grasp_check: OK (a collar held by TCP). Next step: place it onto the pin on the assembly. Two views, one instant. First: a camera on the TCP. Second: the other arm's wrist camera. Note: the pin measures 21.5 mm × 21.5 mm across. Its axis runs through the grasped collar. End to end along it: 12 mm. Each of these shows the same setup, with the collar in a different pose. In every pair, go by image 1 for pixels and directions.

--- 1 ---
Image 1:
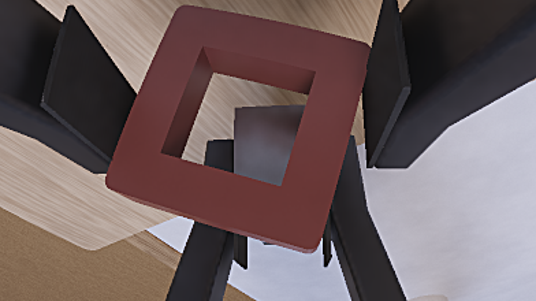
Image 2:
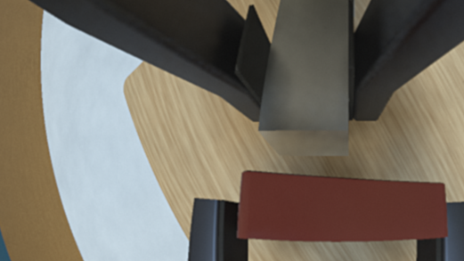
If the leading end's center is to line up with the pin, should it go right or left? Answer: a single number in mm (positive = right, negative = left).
6.1
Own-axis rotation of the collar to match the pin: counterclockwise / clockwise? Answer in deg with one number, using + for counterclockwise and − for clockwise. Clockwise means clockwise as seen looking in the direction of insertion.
17.9
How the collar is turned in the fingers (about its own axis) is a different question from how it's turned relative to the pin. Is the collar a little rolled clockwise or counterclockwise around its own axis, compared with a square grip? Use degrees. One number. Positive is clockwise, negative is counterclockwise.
16.7

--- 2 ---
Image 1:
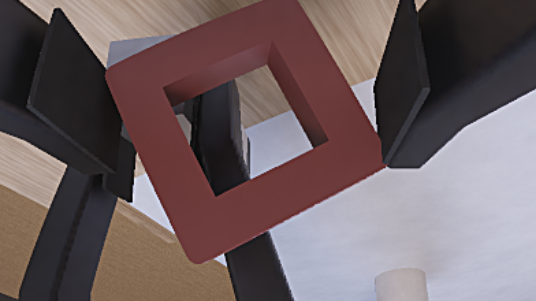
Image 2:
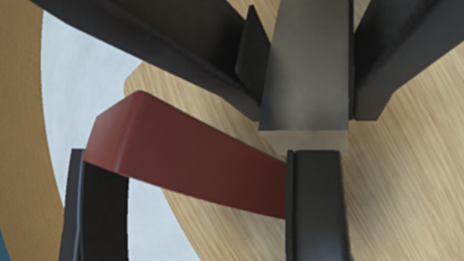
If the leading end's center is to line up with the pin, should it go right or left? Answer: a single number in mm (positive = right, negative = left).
-25.7
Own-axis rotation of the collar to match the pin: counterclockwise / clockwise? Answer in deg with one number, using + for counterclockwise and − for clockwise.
-27.7
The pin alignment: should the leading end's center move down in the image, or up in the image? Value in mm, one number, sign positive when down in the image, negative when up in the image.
-16.7
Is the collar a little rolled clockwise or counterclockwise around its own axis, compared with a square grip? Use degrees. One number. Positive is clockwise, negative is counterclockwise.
-27.6

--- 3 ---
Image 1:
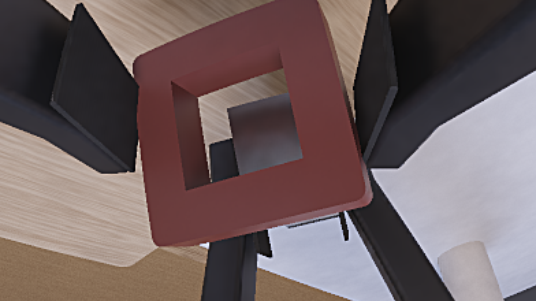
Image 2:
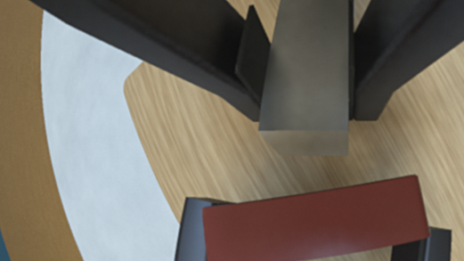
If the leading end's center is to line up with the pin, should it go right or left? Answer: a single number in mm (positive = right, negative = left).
2.3
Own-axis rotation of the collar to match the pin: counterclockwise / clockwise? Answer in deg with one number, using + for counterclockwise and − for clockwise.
0.9
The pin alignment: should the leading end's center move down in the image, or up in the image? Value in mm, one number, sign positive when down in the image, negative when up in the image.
-2.8
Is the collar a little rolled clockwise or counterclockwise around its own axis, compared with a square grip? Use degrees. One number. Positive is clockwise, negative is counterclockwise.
-11.5

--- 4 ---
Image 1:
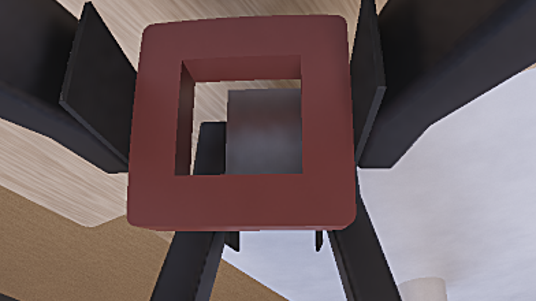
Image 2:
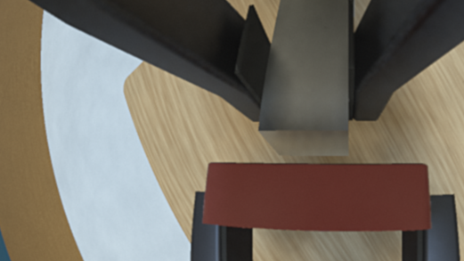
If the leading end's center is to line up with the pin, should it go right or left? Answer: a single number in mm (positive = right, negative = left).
5.4
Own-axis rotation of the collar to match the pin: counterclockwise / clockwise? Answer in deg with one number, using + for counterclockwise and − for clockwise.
0.0
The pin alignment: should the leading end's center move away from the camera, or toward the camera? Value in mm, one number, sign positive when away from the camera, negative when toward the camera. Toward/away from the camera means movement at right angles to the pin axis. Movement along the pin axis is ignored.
2.0
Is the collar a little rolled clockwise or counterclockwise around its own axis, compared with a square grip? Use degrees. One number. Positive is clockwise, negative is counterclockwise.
0.0
